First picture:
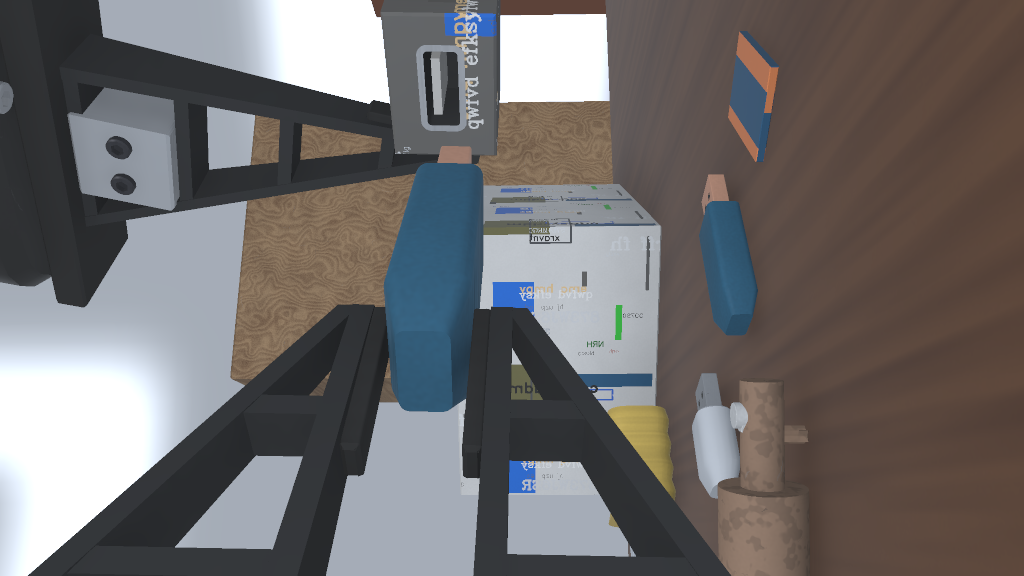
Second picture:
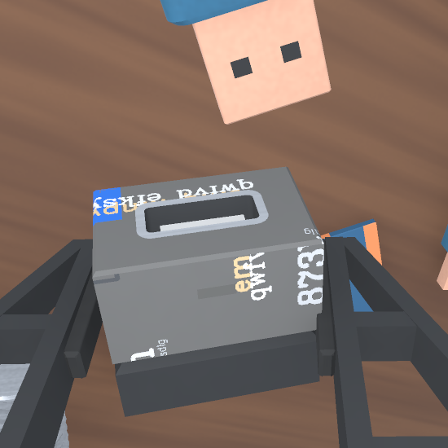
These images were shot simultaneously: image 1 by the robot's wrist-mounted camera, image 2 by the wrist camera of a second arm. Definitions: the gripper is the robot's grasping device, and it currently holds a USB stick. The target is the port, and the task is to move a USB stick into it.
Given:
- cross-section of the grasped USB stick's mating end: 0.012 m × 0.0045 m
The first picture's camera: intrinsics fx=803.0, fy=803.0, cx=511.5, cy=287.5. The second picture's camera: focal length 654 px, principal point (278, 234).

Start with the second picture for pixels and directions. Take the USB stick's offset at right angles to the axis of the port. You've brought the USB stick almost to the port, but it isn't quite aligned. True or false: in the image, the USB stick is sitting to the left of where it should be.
False

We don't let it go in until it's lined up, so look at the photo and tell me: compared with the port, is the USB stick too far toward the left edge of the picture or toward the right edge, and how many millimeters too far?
Toward the right edge, 8.9 mm

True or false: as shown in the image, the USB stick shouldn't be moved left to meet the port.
False

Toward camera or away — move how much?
4.0 mm toward the camera.

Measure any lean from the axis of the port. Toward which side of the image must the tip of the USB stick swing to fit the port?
Left

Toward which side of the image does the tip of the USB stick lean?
Right
